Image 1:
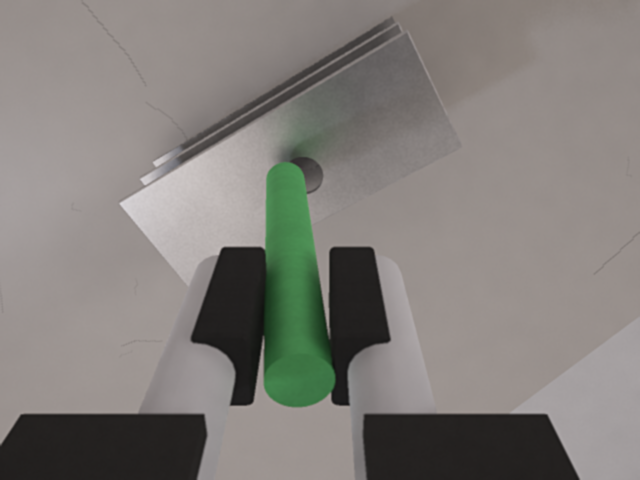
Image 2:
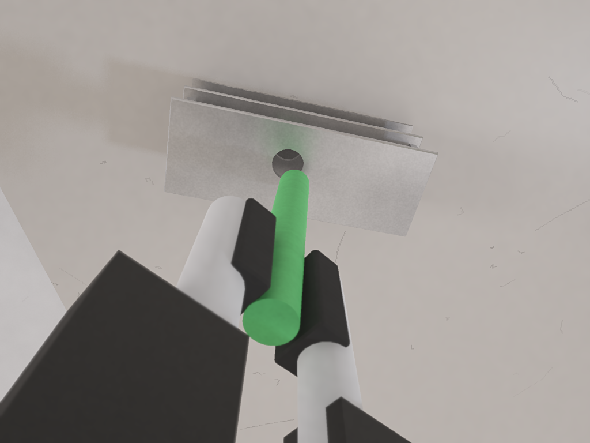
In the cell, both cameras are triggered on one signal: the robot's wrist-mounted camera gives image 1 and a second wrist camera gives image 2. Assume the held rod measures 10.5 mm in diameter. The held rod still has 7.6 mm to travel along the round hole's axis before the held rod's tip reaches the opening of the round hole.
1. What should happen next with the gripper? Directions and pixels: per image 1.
Tilt the held rod's back end 6° left, pivoting on its leading end. Shift the held rod 5 mm right and 1 mm to the far side. Then push it straight in.
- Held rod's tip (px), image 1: (285, 180)
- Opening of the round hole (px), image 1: (303, 176)
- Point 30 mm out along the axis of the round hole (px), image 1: (298, 221)
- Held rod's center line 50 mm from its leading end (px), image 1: (292, 280)
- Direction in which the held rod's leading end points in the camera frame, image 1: [-0.08, -0.48, 0.87]
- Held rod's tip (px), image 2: (294, 183)
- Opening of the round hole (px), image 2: (287, 164)
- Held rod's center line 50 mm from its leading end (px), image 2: (282, 252)
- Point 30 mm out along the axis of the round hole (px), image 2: (287, 200)
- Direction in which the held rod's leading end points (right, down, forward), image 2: [0.05, -0.41, 0.91]
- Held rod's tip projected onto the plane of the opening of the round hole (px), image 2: (294, 175)
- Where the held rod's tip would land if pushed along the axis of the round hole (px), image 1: (287, 170)
